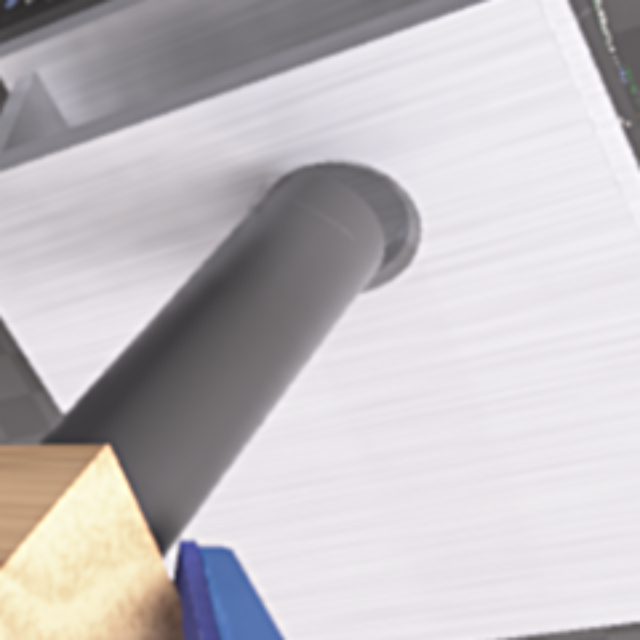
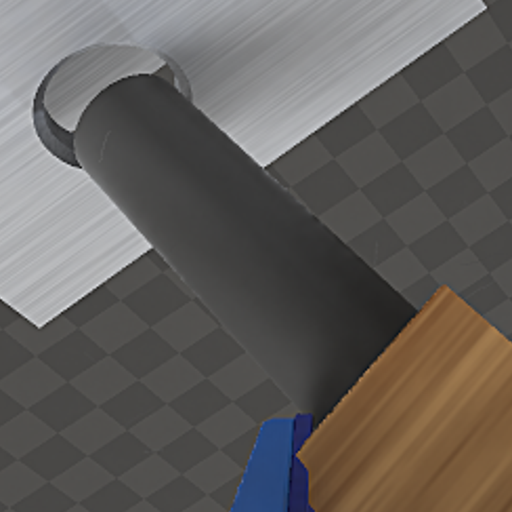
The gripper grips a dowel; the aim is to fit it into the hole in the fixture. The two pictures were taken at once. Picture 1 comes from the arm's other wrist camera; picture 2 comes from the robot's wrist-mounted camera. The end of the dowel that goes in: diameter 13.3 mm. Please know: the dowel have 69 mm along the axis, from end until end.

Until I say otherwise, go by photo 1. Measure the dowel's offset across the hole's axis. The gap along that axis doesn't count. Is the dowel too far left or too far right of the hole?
left
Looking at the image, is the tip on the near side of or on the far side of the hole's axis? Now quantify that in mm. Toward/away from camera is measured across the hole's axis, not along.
near side, 1.3 mm
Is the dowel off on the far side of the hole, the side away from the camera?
No
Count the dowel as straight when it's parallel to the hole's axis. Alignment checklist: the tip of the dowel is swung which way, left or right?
right
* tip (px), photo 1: [320, 231]
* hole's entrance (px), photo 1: [332, 229]
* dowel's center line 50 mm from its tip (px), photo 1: [67, 539]
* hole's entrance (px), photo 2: [113, 108]
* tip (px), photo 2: [129, 127]
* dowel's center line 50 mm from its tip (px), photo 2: [407, 409]
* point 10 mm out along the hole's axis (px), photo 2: [124, 162]
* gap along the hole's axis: 2.5 mm
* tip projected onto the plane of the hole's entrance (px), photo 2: [126, 115]
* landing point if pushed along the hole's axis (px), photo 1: [321, 217]
